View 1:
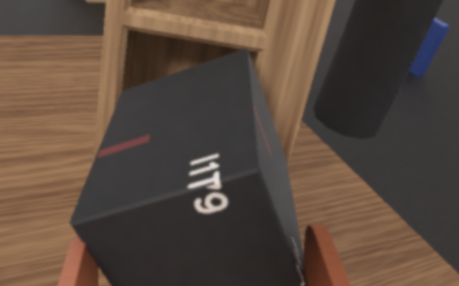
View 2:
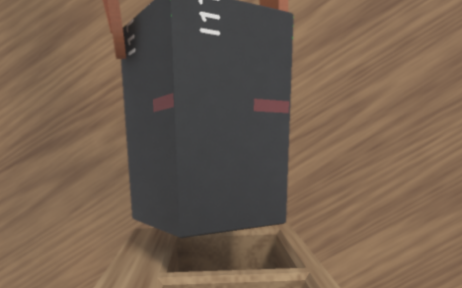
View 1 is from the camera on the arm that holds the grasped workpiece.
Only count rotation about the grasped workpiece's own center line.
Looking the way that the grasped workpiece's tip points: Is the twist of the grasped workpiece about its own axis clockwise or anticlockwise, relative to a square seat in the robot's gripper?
Anticlockwise
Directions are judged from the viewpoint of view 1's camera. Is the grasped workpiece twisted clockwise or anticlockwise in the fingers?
Anticlockwise
